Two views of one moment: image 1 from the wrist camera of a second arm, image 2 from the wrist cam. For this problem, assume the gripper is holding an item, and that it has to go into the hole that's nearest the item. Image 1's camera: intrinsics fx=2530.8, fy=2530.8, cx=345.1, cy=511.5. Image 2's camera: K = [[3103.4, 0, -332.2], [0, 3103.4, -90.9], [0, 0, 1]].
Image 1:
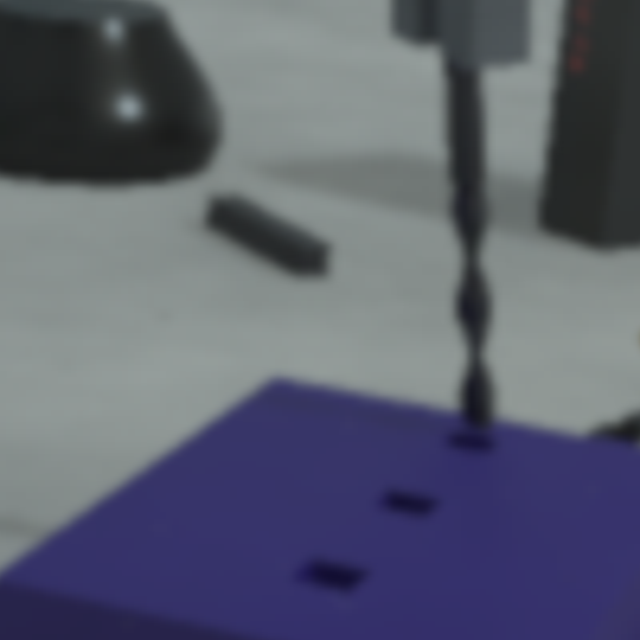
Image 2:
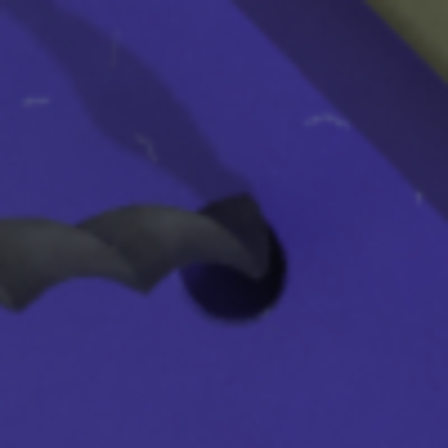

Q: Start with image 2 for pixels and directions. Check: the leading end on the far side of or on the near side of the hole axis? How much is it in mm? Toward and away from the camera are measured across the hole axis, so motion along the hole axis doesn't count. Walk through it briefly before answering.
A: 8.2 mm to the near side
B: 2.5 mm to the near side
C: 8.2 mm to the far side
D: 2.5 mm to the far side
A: Image 2: leading end at (251, 236), hole at (229, 264)
Image 1: leading end at (478, 425), hole at (471, 441)
Let g be the gap along the axis, d the offset away from image 2's camera, and s the offset downward in image 2
s ≈ -1.3 mm
In image 2 it looks -1.8 mm out along the axis: 0.38 g + 0.93 d + 0.01 s = -1.8
In image 1 it looks 2.2 mm out along the axis: 0.95 g - 0.23 d - 0.22 s = 2.2
Solving: g = 1.4 mm, d = -2.5 mm
So: B
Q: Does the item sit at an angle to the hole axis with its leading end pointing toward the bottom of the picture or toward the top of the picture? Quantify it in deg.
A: down, 4°
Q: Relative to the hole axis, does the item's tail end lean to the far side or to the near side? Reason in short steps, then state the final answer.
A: If it were straight, the item would be seen about 22° from end-on
It's seen about 29° from end-on
Its tail end leans 29 - 22 = 7° to the far side, so its leading end points to the near side
So: far side
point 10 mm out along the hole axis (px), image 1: (479, 370)
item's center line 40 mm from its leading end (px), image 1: (466, 135)
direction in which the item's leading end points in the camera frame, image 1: [0.06, 0.92, 0.38]
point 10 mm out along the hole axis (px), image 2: (167, 283)
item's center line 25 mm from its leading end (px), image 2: (22, 264)
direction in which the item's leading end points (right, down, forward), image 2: [0.64, 0.02, 0.77]
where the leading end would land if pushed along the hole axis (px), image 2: (259, 234)
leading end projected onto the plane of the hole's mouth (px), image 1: (477, 435)
